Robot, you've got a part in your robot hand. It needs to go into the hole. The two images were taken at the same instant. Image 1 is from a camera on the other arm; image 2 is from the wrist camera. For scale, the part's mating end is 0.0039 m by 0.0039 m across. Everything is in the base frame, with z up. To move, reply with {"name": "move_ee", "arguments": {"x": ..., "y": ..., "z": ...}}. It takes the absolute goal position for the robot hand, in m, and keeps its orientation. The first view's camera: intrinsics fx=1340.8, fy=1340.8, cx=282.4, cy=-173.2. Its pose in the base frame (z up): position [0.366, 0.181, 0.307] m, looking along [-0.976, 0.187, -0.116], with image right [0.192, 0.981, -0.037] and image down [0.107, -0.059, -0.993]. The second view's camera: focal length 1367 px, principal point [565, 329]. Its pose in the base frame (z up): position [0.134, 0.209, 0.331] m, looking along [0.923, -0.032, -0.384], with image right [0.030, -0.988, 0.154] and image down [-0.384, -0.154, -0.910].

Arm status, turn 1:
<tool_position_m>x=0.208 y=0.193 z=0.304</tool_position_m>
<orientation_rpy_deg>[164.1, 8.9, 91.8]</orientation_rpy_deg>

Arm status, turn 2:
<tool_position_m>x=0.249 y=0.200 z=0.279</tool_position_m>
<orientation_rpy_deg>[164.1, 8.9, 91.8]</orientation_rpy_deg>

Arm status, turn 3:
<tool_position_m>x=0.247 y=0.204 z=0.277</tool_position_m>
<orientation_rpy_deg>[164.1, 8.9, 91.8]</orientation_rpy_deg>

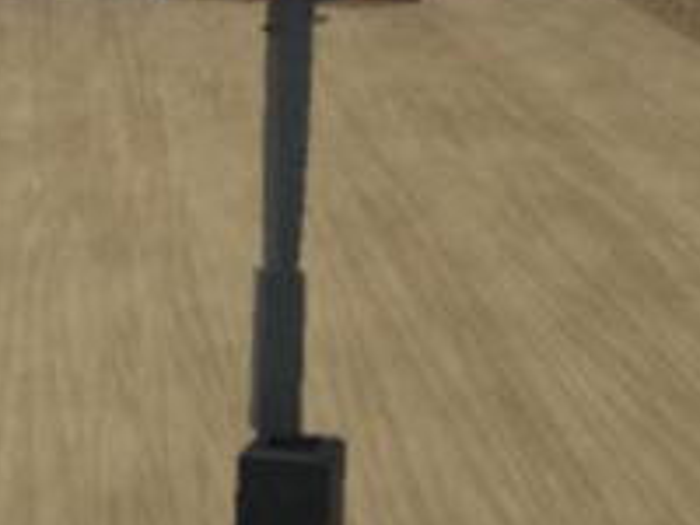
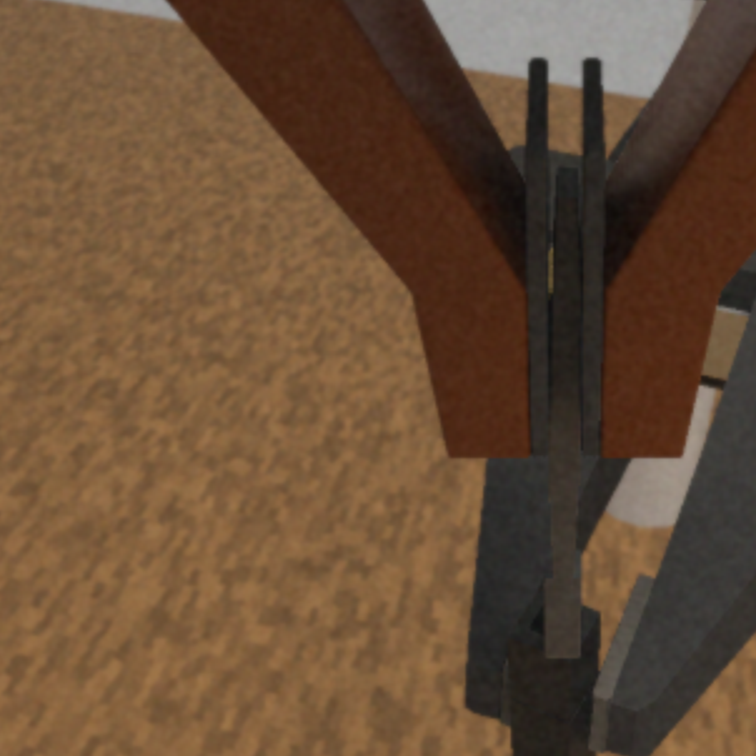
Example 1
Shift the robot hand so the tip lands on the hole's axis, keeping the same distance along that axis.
{"name": "move_ee", "arguments": {"x": 0.250, "y": 0.205, "z": 0.278}}
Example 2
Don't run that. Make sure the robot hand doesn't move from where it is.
{"name": "move_ee", "arguments": {"x": 0.247, "y": 0.204, "z": 0.277}}
